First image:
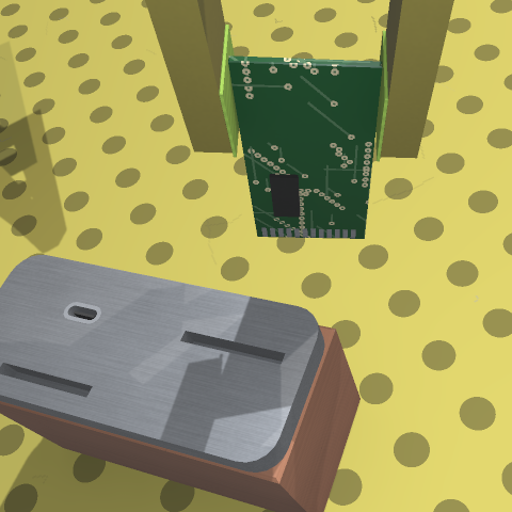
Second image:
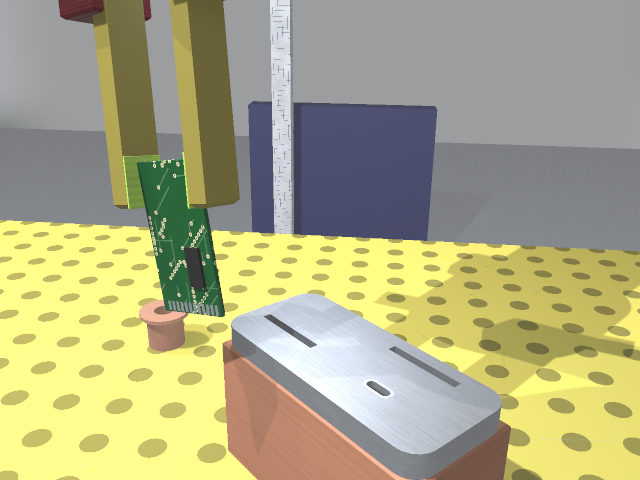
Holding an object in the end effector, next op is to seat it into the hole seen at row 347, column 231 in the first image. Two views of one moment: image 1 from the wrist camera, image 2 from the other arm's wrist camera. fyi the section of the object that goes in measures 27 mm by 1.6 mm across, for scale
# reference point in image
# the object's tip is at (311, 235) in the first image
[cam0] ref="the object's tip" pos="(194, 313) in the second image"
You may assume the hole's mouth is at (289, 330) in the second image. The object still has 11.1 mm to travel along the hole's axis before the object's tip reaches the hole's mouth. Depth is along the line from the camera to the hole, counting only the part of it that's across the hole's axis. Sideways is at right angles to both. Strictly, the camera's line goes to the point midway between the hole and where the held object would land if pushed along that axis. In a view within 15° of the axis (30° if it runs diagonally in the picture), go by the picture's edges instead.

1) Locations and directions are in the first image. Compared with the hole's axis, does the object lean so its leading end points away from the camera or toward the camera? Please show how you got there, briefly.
Leading end at (311, 235)
50 mm back along its center line: (306, 72)
If it were straight, that would be at (254, 66)
The difference has a component of 21.7 px toward the camera
At about 3.67 px/mm, that's 21.7 / 3.67 = 5.9 mm
Its upper end leans asin(5.9 / 50) = 7° that way, so its leading end points away from the camera
=> away

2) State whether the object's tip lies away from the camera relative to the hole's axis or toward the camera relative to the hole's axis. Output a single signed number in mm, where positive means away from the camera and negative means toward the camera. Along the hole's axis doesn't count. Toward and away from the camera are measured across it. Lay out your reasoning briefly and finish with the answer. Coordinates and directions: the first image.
The first image: leading end at (311, 235), hole at (231, 347)
The second image: leading end at (194, 313), hole at (289, 330)
Let g be the gap along the axis, d the offset away from the first image's camera, and s the offset to the right in the first image
s ≈ 30.4 mm
In the first image it looks 12.0 mm out along the axis: 0.55 g + 0.82 d - 0.15 s = 12.0
In the second image it looks 6.3 mm out along the axis: 0.87 g - 0.49 d + 0.09 s = 6.3
Solving: g = 11.2 mm, d = 12.7 mm
=> +12.7

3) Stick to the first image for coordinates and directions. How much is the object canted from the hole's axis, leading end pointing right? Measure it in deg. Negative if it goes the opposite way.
-9

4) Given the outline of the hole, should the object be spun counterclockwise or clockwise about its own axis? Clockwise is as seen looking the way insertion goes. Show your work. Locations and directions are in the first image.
Across its leading end, its midline runs from (257, 234) to (364, 236)
Matched to the hole, that would run from (261, 221) to (362, 250)
So it's rolled about 18° counterclockwise
=> clockwise
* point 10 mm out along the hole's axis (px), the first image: (218, 328)
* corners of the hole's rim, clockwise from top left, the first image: (185, 330), (285, 353), (280, 364), (180, 341)
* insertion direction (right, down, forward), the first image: [0.13, 0.48, 0.87]
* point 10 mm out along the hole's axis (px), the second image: (289, 305)
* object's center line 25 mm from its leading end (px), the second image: (181, 242)
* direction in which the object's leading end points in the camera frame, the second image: [0.13, 0.97, 0.23]
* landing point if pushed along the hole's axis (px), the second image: (196, 341)
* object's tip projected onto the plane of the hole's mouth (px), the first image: (319, 261)

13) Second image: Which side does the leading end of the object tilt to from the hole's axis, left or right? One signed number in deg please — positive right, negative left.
+7

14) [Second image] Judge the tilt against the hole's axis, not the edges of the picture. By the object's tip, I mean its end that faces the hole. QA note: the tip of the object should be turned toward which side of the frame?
Left
